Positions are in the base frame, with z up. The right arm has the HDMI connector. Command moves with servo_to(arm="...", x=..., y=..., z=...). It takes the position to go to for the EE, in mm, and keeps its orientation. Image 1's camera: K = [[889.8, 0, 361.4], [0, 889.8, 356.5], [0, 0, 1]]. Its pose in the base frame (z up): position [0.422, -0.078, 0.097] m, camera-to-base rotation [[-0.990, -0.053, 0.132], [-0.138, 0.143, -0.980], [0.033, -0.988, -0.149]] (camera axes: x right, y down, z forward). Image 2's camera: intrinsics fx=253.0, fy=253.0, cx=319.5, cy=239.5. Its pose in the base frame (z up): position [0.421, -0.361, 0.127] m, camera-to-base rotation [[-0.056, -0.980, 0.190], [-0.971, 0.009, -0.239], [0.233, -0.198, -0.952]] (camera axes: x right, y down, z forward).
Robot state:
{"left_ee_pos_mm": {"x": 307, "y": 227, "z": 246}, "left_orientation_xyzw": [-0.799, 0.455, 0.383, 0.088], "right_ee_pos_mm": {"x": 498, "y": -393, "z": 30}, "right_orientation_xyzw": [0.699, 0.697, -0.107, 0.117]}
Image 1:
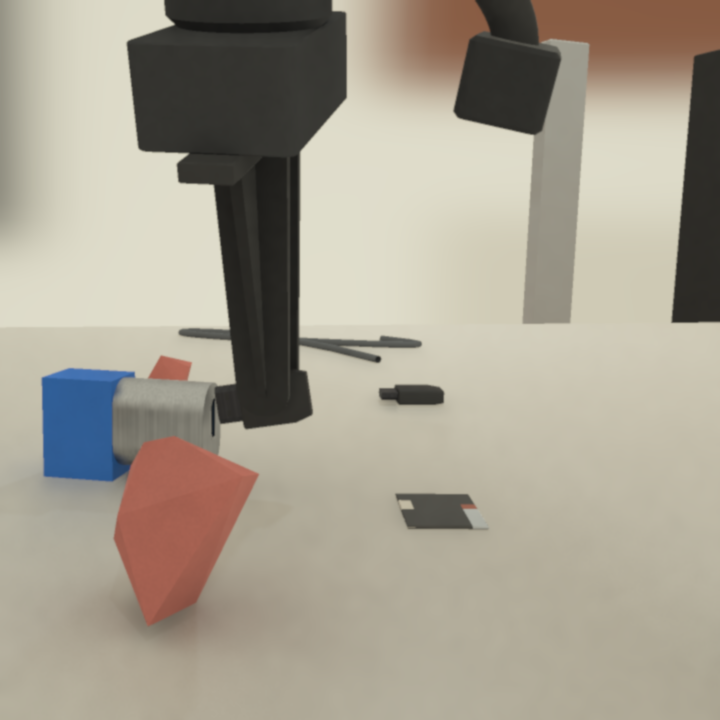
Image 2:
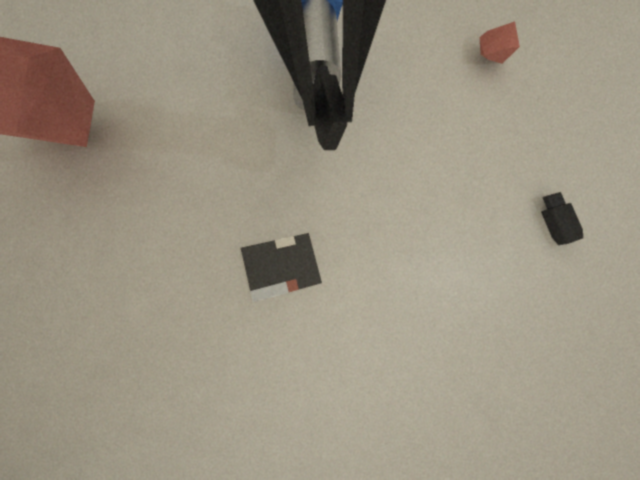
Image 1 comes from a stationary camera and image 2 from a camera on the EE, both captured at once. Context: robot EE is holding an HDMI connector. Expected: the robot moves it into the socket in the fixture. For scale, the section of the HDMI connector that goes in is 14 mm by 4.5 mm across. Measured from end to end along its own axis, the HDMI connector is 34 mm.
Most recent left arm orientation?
[-0.799, 0.455, 0.383, 0.088]
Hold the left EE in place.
servo_to(arm="left", x=307, y=227, z=246)
